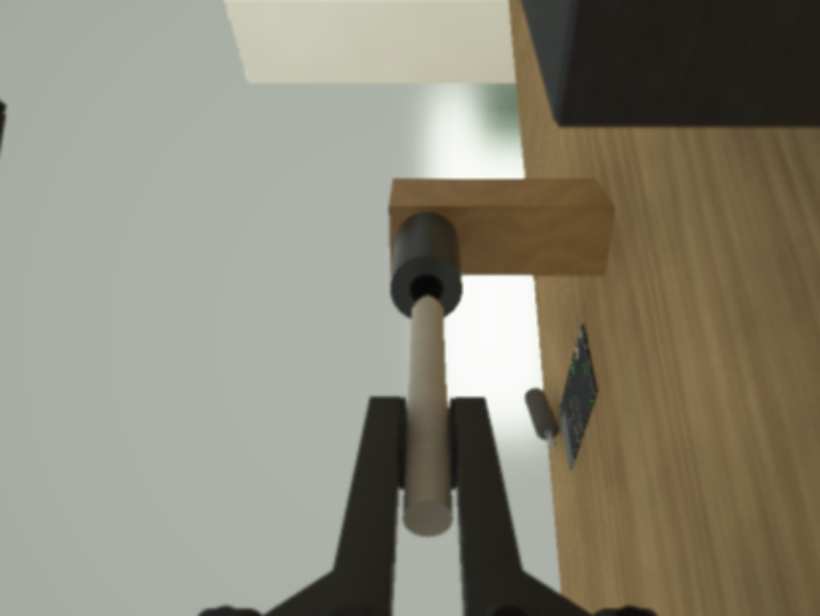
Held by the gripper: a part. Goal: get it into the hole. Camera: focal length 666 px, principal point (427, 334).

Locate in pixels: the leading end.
(427, 304)
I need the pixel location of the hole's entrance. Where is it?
(426, 290)
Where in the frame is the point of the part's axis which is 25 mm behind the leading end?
(427, 355)
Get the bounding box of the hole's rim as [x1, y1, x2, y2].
[410, 275, 443, 304]
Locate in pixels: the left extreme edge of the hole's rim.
(410, 290)
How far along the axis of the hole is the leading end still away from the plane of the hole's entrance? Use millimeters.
8.3 mm
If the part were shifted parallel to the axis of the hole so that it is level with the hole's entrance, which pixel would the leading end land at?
(427, 290)
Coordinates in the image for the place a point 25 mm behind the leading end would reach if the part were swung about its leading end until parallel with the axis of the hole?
(427, 355)
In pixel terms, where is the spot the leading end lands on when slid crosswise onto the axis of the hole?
(426, 304)
